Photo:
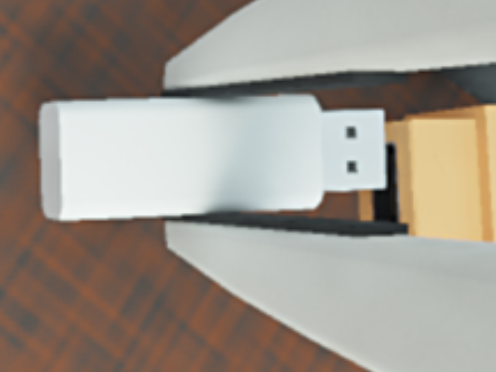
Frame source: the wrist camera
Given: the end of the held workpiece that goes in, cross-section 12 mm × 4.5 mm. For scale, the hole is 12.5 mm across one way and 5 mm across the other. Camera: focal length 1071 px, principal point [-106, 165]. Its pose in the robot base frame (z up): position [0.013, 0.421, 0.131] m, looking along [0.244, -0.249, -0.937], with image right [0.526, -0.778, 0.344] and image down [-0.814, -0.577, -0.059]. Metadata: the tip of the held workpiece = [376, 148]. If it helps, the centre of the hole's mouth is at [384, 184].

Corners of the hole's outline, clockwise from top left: [370, 145], [394, 143], [399, 224], [374, 224]
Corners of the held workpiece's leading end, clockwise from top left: [366, 110], [384, 109], [386, 187], [368, 187]
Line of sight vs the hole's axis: 45°
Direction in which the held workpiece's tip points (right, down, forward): [0.98, -0.04, 0.17]
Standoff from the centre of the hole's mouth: 2 mm
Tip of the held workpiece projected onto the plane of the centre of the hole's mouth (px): [387, 148]

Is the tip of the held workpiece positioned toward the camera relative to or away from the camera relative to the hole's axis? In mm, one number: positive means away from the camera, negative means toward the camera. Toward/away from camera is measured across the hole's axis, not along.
-1

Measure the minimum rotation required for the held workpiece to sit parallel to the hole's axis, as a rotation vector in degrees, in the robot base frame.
[8, 6, -1]

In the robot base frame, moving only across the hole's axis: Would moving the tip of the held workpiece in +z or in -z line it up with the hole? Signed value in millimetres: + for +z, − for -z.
-1

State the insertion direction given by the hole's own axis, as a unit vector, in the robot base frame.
[0.59, -0.81, 0.00]

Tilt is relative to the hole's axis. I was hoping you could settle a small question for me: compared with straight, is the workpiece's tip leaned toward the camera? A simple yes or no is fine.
Yes

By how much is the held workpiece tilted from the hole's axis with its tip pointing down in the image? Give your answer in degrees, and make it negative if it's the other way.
-1

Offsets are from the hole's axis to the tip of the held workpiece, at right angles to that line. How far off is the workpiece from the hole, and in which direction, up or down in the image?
6 mm up

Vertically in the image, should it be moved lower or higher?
Lower
